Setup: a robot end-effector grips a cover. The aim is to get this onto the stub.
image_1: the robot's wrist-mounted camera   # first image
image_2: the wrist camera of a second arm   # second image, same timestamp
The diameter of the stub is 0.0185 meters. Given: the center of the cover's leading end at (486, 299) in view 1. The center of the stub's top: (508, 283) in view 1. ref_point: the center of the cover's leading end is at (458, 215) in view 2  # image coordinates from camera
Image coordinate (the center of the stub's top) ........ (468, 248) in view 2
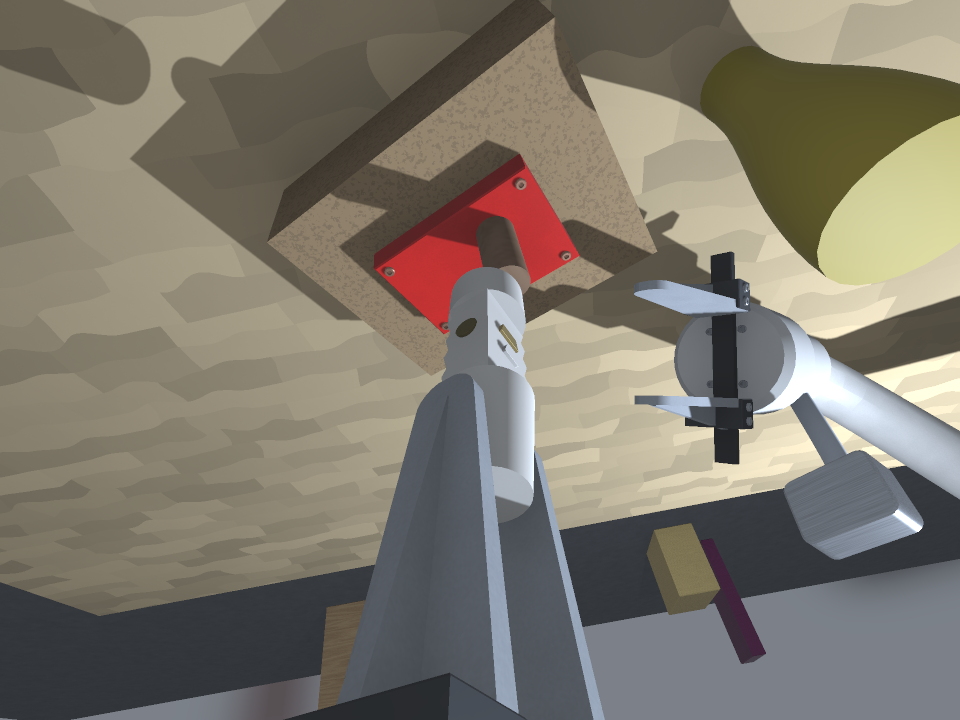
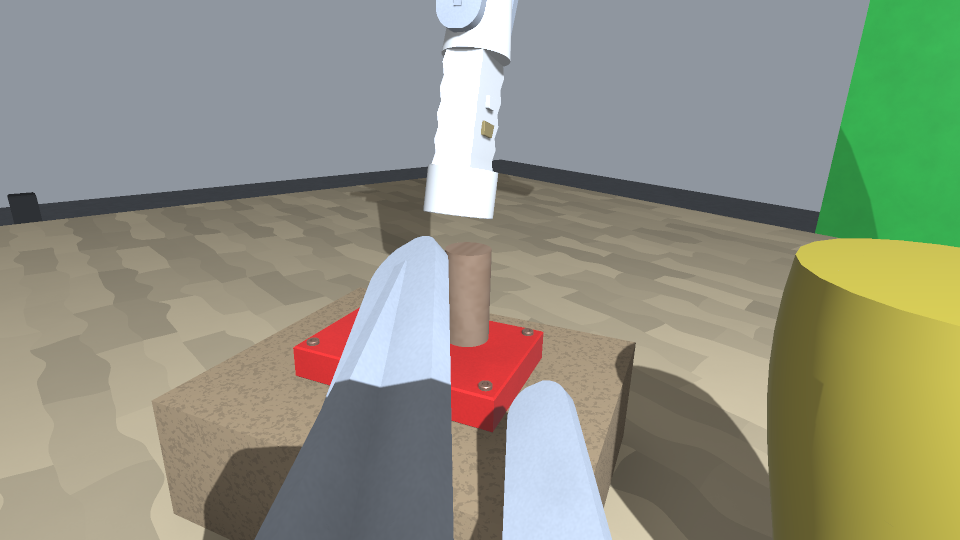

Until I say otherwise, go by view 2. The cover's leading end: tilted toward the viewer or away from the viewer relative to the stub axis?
Toward
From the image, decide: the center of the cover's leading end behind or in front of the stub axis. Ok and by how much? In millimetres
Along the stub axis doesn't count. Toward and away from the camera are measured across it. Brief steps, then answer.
View 2: leading end at (458, 215), stub at (468, 248)
View 1: leading end at (486, 299), stub at (508, 283)
Let g be the gap along the axis, d the offset away from view 2's camera, and s the offset to the right in view 2
s ≈ -4.5 mm
In view 2 it looks 13.6 mm out along the axis: 0.96 g + 0.29 d = 13.6
In view 1 it looks 3.7 mm out along the axis: 0.63 g - 0.56 d - 0.53 s = 3.7
Solving: g = 11.1 mm, d = 10.1 mm
=> Behind, 10.1 mm
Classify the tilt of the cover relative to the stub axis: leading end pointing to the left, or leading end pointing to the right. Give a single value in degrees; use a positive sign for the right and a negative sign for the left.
-6
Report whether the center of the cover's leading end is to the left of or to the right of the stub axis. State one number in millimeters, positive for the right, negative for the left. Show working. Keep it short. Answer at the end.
Leading end at (458, 215), stub at (468, 248)
Gap along the axis ≈ 11.1 mm
Pushed straight on, it lands at (457, 241)
Its miss has a component of 10.9 px to the left
Scale that way ≈ 2.45 px/mm
Offset = 10.9 / 2.45 = 4.4 mm
=> -4.4
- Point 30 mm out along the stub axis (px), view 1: (522, 332)
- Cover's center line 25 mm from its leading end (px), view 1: (486, 333)
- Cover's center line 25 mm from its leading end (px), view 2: (465, 153)
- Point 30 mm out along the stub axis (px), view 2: (470, 173)
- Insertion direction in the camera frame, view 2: [-0.03, 0.95, 0.32]
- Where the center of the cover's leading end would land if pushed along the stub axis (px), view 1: (483, 282)
